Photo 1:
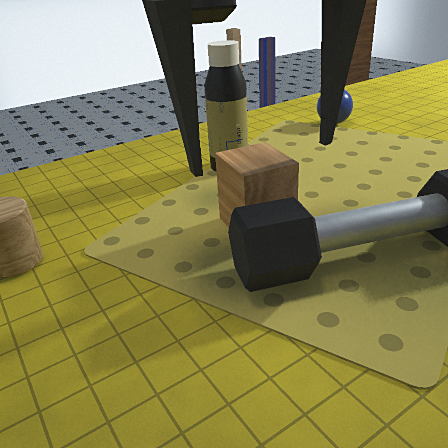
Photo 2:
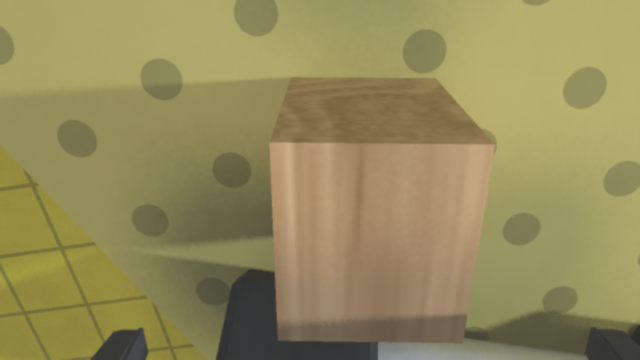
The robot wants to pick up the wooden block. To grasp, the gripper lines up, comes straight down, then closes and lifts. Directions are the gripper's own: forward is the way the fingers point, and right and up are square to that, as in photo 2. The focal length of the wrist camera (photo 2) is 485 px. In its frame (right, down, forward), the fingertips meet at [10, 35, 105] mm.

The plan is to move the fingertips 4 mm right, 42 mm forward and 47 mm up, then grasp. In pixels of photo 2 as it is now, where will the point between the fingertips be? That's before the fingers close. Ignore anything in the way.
[372, 78]

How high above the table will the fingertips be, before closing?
22 mm

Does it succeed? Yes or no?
No

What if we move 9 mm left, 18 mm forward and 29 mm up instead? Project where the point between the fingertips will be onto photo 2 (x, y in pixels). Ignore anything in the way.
[321, 182]

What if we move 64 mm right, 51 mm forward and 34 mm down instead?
[542, 311]

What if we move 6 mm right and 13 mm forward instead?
[384, 300]
